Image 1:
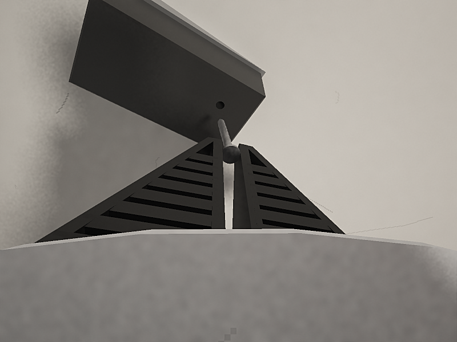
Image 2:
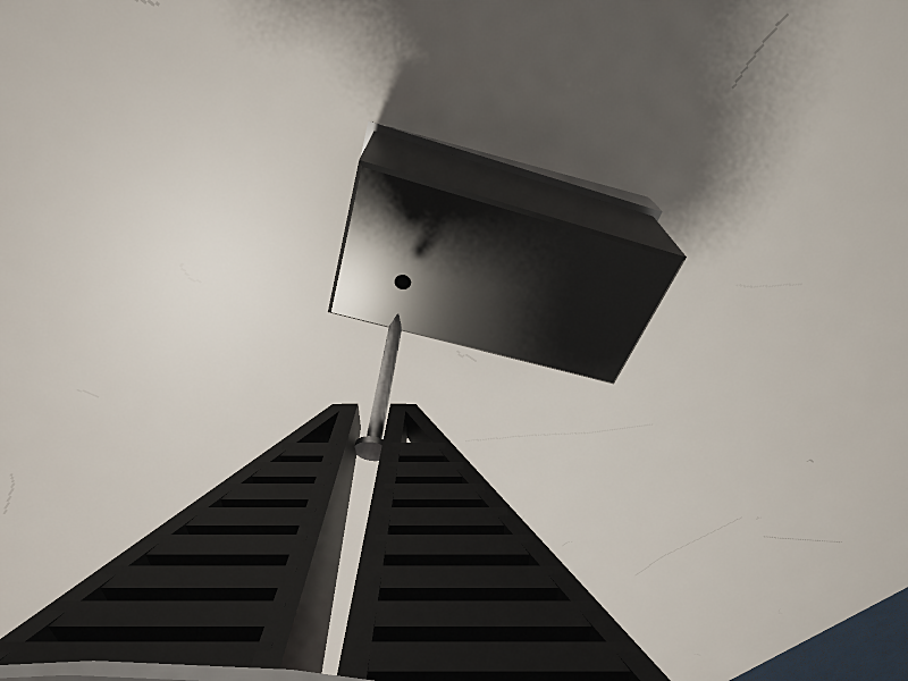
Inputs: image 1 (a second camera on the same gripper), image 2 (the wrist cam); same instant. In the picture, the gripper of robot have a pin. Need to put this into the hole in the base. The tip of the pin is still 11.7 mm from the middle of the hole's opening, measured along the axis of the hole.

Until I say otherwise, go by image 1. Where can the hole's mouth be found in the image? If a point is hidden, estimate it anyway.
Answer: (220, 105)
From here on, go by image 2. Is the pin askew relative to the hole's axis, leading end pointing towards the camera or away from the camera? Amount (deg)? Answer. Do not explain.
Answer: 14 degrees towards
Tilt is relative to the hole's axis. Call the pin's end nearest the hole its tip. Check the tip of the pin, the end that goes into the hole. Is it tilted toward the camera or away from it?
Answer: Toward the camera
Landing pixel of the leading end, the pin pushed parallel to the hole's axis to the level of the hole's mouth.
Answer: (402, 285)
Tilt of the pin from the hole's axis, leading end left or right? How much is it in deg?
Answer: 1 degree right
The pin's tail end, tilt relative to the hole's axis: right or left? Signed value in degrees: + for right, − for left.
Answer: -1
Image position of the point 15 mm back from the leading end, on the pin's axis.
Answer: (386, 376)
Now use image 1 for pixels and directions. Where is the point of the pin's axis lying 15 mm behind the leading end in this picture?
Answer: (224, 134)
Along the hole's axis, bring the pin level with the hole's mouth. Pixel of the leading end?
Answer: (220, 103)
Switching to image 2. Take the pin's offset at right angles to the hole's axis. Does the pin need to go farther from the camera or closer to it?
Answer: Closer to the camera, by 1 mm.
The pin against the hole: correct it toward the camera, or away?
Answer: toward the camera
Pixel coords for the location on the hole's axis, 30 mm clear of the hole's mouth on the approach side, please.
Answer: (388, 368)
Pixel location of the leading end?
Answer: (398, 314)
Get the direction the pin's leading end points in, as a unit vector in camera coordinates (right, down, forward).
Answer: [0.07, -0.73, 0.68]
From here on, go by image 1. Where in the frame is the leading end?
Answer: (220, 119)
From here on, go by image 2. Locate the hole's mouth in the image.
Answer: (402, 282)
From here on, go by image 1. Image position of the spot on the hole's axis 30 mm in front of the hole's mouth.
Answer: (218, 151)
